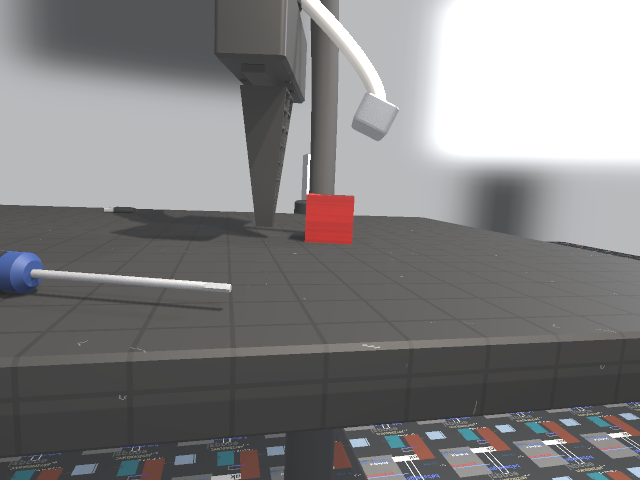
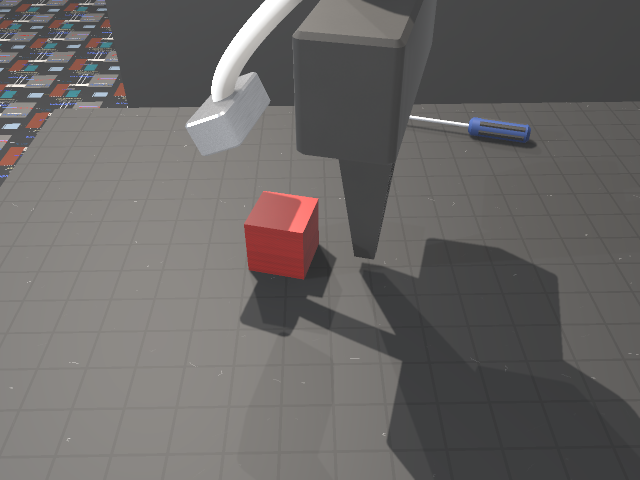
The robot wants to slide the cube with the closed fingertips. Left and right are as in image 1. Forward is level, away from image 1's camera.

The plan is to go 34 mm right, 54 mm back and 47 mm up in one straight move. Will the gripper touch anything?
No.
